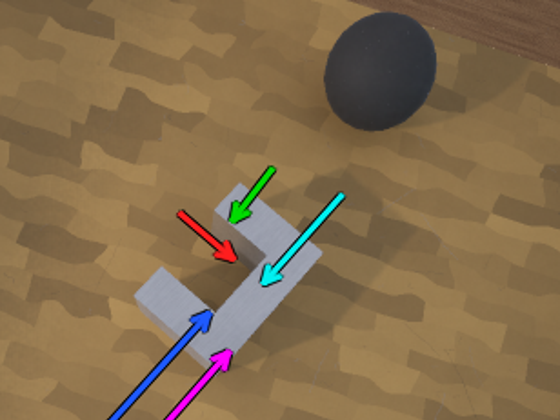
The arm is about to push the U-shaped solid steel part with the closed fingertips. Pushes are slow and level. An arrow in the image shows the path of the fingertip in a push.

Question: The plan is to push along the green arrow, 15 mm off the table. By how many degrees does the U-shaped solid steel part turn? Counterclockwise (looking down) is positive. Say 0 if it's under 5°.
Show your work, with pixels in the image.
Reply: The push goes from [272, 169] to [233, 219].
In the image, it goes mostly down.
The center of mass is at [233, 289].
The push's line passes left of the center of mass.
Pushing down, left of the center of mass, turns it counterclockwise.
Answer: 18
